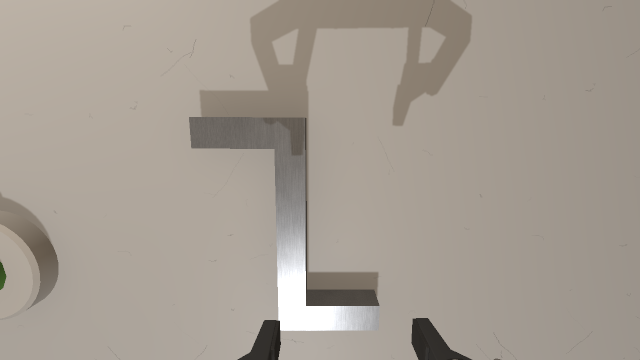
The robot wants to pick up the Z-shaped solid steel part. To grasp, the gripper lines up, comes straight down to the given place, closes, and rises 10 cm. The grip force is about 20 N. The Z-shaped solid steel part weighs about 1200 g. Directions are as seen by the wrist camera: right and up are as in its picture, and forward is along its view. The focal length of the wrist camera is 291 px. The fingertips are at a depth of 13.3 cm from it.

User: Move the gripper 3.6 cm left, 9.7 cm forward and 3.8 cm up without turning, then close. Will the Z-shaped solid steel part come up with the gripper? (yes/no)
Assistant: yes
